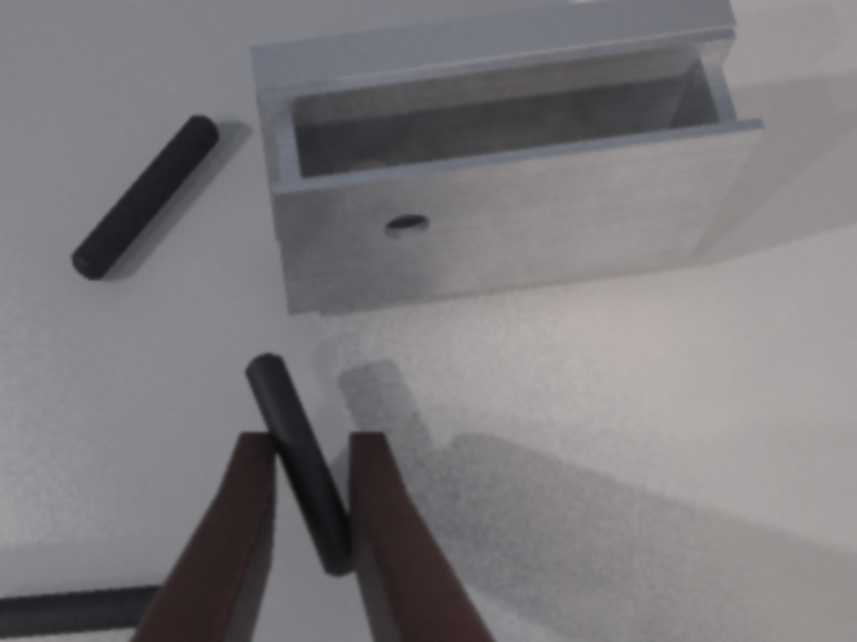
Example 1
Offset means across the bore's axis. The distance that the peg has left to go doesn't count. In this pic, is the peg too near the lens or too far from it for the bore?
Too far

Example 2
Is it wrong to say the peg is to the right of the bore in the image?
Yes

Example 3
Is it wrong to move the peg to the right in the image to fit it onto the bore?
No

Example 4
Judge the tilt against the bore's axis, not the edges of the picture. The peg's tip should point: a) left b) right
b

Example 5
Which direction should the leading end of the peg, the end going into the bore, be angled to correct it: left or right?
right
